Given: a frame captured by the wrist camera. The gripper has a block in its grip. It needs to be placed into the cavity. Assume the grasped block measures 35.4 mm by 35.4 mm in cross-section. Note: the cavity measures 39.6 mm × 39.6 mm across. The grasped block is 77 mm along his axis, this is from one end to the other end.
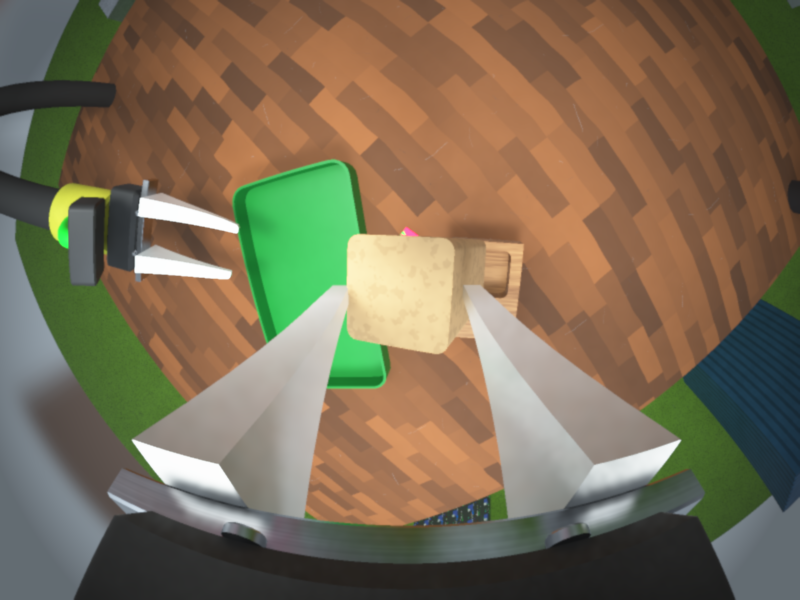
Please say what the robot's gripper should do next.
Tilt the block's back end 12° right and 8° toward the bottom of the picture, pivoting on its leading end. Shift the block 25.9 mm right and 21.5 mm toward the bottom of the picture. Then guide it straight in.
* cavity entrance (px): (485, 274)
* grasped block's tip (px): (451, 270)
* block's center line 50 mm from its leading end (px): (423, 282)
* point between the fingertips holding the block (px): (406, 290)
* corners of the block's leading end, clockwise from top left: (422, 236), (486, 240), (481, 306), (419, 299)
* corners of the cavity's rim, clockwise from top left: (462, 248), (511, 251), (507, 298), (460, 295)
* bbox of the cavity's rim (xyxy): [460, 248, 511, 298]
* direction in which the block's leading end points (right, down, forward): [0.38, -0.17, 0.91]
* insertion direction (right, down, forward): [0.19, -0.32, 0.93]

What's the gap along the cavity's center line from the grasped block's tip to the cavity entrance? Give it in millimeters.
Hard to tell from nearly end-on: roughly 64 to 91 mm. A side view would help.
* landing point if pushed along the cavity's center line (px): (455, 246)
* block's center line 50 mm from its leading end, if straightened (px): (447, 301)
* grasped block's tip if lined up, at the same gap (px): (495, 311)
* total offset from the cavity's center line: 33.6 mm
